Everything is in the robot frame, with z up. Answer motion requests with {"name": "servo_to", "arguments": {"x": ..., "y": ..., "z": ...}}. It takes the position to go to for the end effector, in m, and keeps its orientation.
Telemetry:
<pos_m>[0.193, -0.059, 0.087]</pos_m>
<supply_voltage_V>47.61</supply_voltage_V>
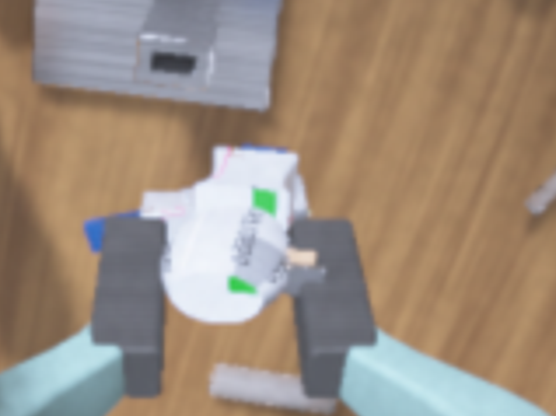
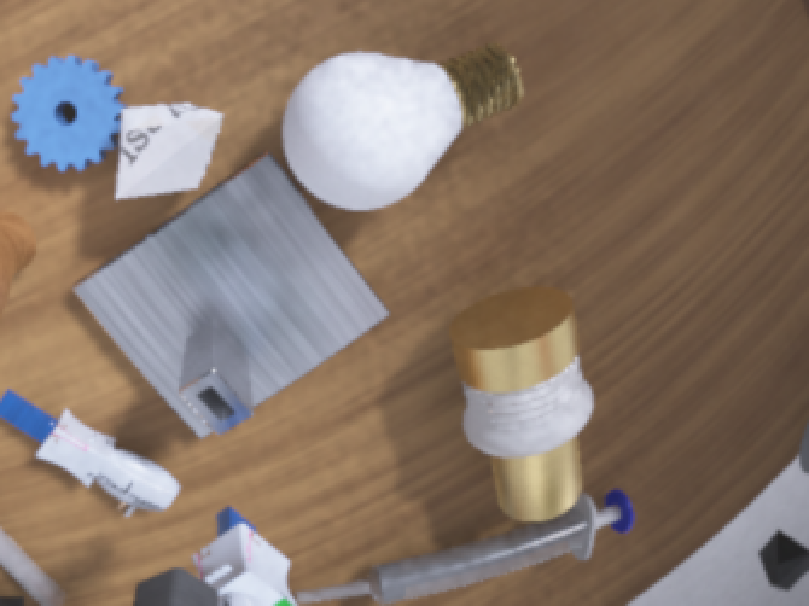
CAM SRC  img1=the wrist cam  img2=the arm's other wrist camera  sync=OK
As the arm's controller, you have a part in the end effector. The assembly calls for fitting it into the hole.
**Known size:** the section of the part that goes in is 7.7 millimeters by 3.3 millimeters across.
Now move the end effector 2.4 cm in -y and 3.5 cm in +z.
{"name": "servo_to", "arguments": {"x": 0.193, "y": -0.083, "z": 0.122}}
